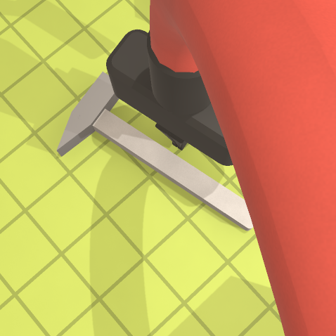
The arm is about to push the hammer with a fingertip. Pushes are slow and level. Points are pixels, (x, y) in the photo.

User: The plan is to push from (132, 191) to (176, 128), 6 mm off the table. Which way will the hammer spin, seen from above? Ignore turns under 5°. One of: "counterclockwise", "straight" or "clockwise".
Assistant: counterclockwise
